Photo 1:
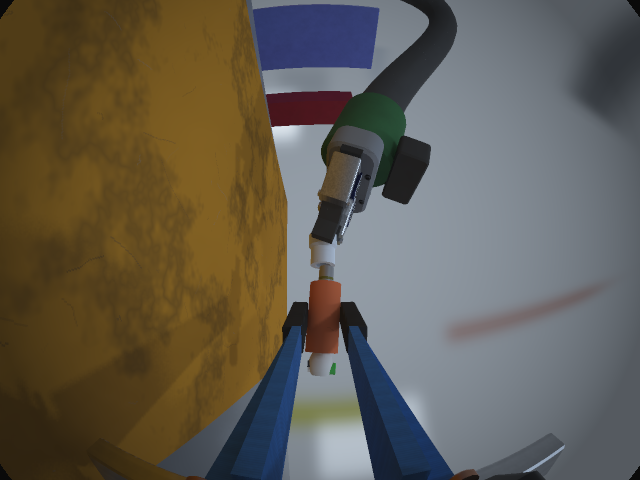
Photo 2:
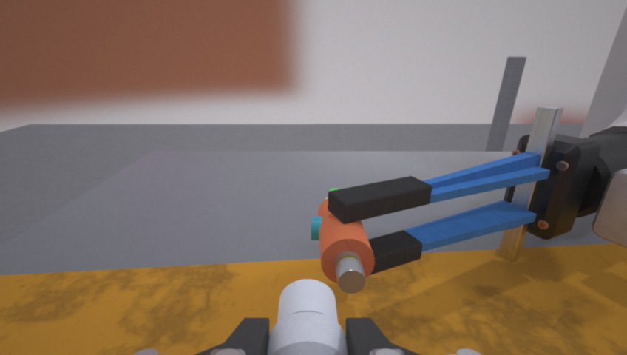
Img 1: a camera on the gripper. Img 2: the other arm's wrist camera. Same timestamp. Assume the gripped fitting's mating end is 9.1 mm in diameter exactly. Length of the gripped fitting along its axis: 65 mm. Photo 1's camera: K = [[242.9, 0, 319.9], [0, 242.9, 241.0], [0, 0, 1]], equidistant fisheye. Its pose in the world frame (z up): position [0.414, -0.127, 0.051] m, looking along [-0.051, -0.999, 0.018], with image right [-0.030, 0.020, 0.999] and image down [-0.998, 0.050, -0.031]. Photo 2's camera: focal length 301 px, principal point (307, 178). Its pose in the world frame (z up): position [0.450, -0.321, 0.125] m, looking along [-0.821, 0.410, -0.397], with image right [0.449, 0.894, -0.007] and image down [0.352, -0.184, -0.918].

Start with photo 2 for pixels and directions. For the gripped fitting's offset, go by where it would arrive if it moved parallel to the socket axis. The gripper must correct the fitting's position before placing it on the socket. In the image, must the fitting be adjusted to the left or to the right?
To the left
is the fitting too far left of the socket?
no
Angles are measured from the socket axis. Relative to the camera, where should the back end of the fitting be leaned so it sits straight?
Toward the camera
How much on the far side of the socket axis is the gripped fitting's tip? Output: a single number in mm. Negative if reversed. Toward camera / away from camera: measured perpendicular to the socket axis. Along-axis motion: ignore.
-1
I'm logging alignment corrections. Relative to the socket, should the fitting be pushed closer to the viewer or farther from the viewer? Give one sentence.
It should be pushed farther from the viewer.
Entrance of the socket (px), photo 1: (322, 265)
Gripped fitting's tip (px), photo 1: (326, 267)
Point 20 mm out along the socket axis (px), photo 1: (322, 294)
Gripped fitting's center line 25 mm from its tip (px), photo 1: (324, 307)
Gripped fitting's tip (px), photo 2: (351, 282)
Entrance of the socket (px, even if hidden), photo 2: (307, 301)
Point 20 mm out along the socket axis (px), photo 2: (307, 260)
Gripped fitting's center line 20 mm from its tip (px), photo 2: (344, 248)
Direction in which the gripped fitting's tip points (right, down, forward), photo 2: [-0.01, 0.30, -0.95]
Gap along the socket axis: 6 mm
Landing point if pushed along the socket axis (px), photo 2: (354, 295)
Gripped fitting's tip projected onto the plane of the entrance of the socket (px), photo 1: (326, 258)
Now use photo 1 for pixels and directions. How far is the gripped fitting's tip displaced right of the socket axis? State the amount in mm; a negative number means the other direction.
3
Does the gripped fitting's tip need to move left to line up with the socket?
Yes
